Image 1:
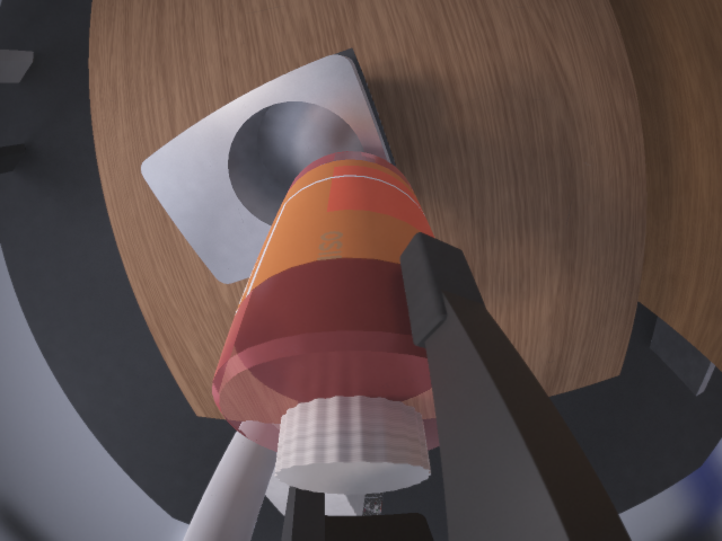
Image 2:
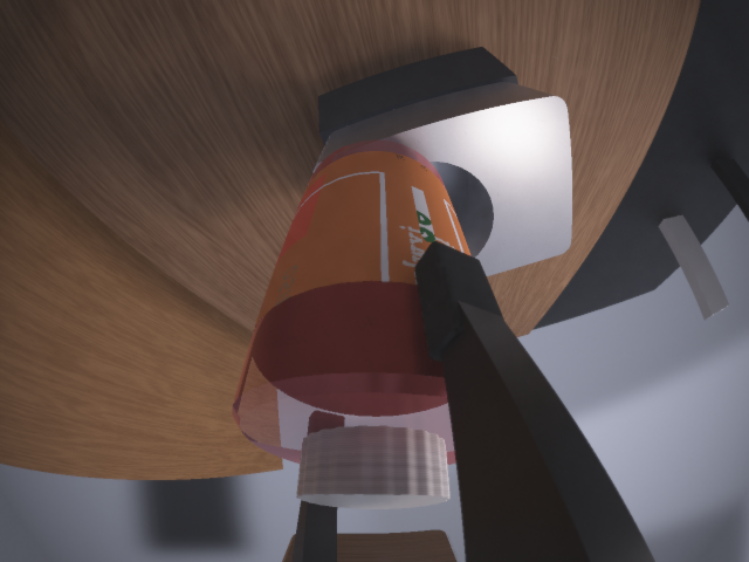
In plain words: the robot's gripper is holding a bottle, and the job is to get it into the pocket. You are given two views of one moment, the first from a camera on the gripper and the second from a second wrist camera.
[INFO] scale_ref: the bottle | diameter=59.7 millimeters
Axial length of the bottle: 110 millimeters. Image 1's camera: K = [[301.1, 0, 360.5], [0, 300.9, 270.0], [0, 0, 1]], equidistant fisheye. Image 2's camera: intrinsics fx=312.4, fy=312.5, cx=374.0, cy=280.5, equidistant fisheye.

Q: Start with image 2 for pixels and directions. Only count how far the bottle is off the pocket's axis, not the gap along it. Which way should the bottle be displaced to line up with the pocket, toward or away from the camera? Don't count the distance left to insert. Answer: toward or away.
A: away

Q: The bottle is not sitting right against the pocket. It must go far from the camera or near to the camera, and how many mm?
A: Far from the camera, by 22.3 mm.

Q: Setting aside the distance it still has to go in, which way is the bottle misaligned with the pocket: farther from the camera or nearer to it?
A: Nearer

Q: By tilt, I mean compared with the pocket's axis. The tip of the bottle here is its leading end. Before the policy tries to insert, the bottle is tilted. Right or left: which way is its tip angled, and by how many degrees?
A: Right, 2 degrees

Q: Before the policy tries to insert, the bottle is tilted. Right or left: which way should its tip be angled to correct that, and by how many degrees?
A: Left, 2 degrees

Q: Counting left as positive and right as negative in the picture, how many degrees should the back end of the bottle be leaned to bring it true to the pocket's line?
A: -2°

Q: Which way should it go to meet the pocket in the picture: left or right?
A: Right

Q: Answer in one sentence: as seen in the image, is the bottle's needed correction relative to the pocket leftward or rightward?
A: Its needed correction is rightward.

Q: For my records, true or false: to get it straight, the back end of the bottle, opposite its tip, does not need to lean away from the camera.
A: True

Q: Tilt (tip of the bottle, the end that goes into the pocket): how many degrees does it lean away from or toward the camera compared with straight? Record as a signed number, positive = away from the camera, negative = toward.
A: -2°

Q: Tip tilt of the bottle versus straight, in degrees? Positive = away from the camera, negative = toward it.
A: -2°
